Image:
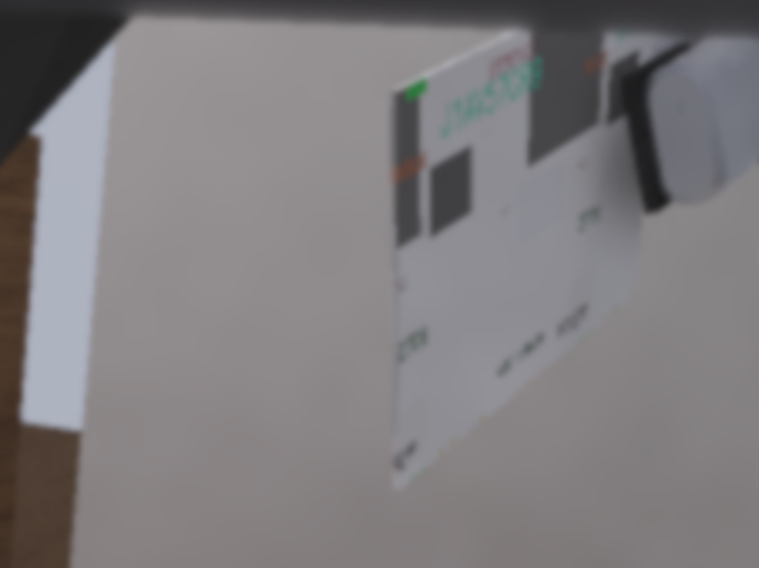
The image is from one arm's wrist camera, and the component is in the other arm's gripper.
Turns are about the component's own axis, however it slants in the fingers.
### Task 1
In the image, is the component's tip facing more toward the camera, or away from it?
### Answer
toward
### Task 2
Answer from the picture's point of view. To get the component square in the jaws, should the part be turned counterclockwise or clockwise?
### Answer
counterclockwise
